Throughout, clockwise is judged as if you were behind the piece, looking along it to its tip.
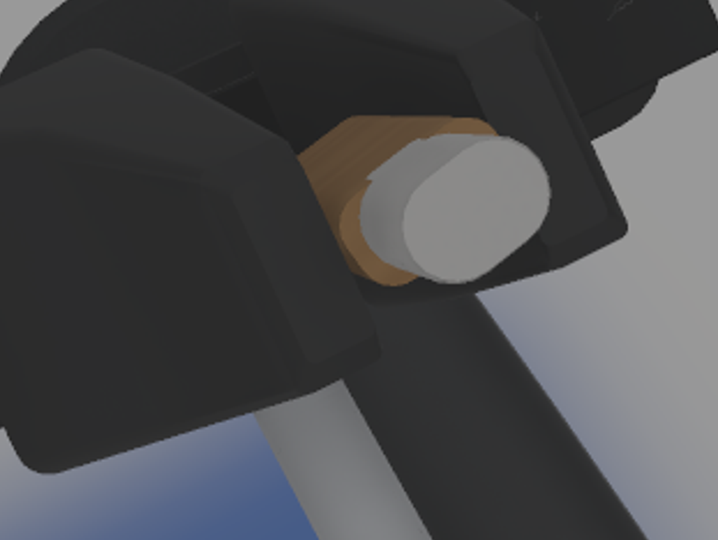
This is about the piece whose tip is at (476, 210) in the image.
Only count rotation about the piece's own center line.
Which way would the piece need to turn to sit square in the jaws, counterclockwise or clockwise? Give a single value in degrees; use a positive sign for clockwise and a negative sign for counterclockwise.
-12
